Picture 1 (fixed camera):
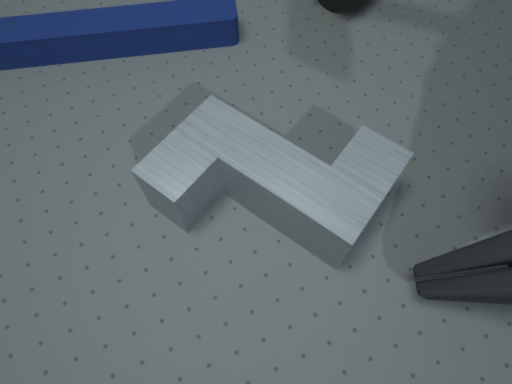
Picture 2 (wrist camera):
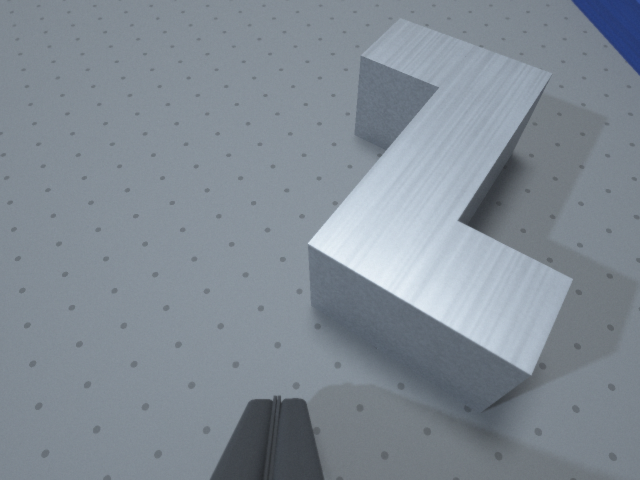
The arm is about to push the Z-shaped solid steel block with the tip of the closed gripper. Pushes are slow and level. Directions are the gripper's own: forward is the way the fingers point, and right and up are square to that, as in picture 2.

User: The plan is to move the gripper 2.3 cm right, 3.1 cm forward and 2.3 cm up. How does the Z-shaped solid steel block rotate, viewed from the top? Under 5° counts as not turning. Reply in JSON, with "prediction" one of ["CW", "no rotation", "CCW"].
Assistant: {"prediction": "no rotation"}
